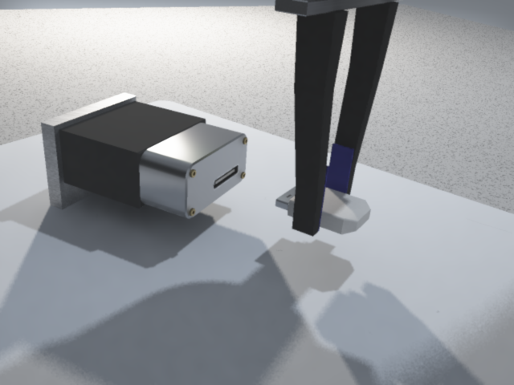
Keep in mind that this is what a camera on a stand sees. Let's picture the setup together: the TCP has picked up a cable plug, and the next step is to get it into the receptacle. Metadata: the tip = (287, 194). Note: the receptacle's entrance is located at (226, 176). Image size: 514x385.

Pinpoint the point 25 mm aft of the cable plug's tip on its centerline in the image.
(323, 206)
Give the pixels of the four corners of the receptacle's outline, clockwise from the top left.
(213, 181), (238, 164), (237, 172), (213, 189)
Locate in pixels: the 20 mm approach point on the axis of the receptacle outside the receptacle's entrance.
(253, 184)
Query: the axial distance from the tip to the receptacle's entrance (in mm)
44.1
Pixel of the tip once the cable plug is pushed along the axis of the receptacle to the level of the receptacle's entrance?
(226, 176)
